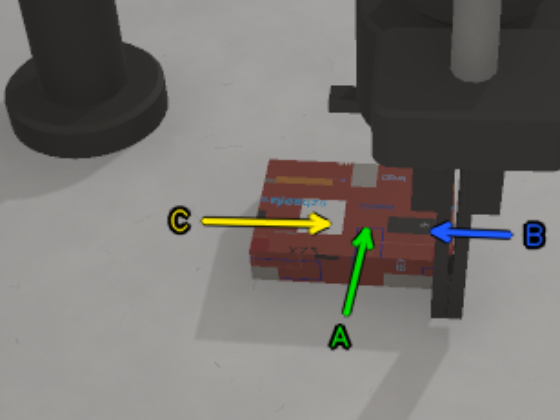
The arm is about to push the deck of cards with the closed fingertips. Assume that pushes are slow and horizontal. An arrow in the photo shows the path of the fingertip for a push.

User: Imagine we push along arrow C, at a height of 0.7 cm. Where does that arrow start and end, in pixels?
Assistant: From (204, 221) to (326, 223)

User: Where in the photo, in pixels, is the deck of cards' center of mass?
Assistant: (356, 221)

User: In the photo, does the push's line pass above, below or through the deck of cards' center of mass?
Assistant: Through it

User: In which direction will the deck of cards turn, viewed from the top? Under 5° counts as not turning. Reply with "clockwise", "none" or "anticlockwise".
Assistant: none
